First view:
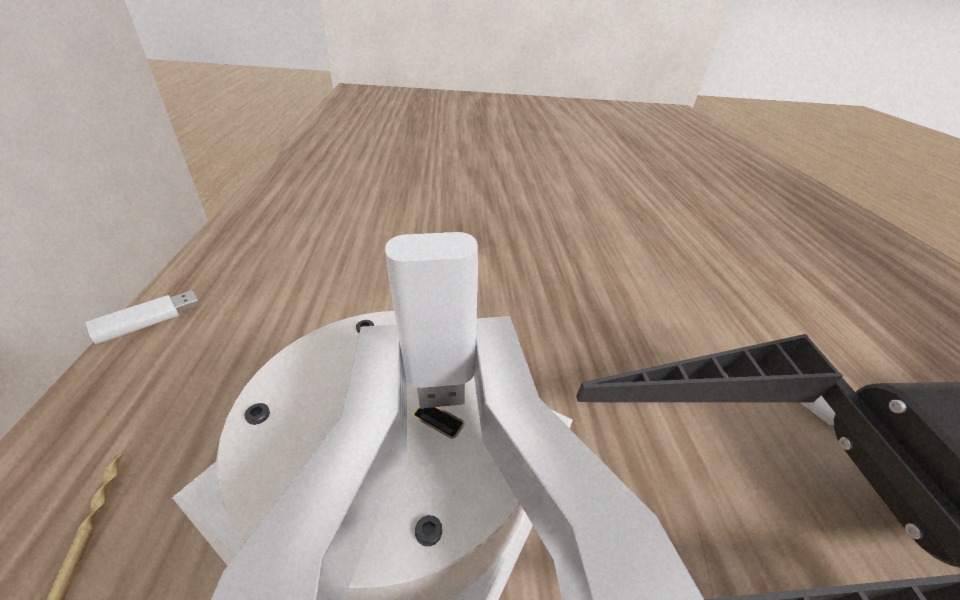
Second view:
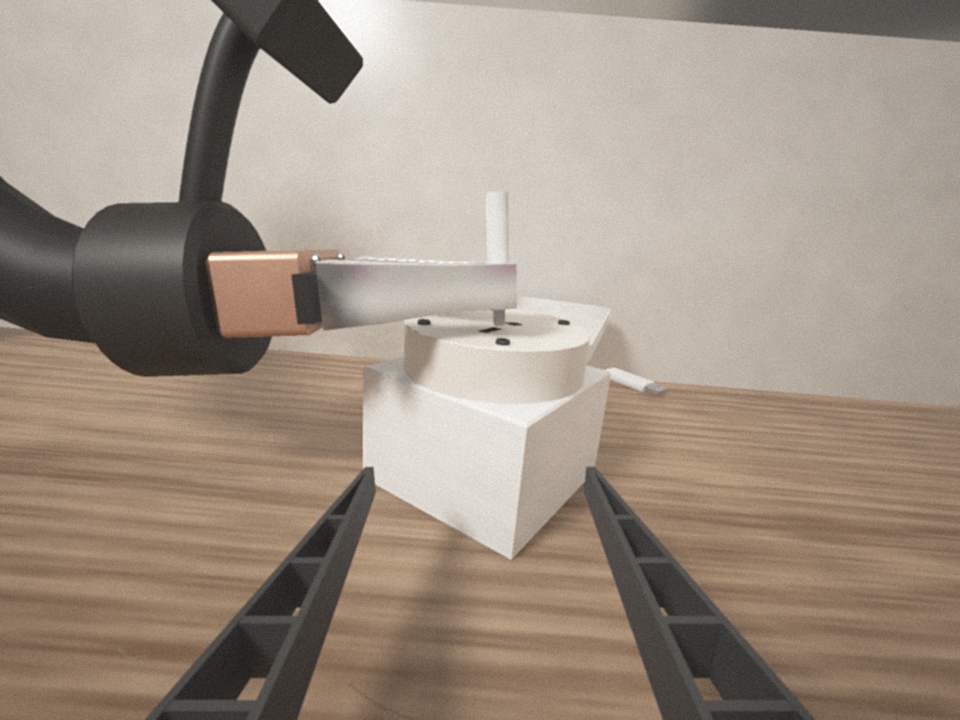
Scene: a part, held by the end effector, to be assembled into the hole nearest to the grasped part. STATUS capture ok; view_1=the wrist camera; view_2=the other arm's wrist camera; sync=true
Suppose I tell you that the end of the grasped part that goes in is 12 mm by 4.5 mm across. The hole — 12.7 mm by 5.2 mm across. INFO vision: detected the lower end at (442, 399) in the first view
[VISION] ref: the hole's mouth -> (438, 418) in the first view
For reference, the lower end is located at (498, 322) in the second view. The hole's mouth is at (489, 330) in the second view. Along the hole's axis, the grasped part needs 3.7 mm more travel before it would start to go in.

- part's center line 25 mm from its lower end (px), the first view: (438, 339)
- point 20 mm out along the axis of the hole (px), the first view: (439, 368)
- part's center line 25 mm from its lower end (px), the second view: (498, 262)
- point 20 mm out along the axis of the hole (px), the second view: (493, 282)
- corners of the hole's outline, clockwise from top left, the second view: (476, 331), (493, 326), (503, 329), (486, 333)
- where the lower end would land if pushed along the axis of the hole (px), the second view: (498, 331)
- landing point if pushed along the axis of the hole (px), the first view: (441, 408)
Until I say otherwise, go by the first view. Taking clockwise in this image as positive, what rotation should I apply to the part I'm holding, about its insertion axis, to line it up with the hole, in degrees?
+38°
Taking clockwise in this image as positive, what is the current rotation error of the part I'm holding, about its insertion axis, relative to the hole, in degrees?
-38°
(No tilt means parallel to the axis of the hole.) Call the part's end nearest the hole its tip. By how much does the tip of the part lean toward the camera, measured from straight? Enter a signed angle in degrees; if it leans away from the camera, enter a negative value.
-6°
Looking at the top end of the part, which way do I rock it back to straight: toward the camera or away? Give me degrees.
Away from the camera, 6°
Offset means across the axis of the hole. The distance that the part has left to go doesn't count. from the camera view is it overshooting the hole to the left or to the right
to the right
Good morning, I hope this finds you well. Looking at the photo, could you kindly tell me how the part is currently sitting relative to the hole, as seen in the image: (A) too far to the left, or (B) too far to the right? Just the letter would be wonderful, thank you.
B
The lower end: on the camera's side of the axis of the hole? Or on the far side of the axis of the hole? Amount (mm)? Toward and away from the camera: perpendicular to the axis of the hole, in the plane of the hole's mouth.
3.5 mm to the far side
